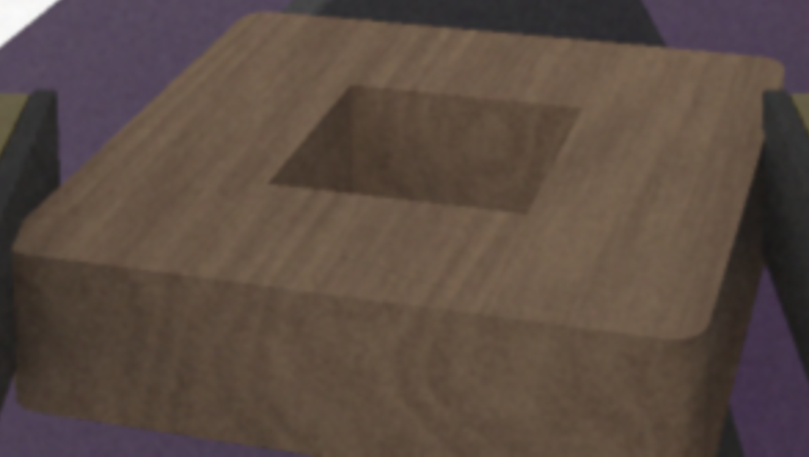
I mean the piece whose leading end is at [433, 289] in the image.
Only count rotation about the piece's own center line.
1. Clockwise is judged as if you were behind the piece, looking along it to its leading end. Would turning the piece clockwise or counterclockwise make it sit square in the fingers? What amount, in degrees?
17° counterclockwise

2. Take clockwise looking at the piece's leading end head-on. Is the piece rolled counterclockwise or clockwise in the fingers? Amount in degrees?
17° counterclockwise

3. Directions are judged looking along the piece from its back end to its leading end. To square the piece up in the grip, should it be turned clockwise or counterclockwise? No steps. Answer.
Counterclockwise
